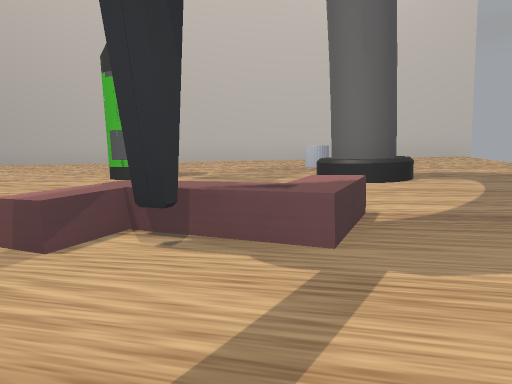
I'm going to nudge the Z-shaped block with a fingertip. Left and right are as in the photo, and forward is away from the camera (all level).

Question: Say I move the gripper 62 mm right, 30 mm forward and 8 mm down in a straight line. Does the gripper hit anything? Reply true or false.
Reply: true
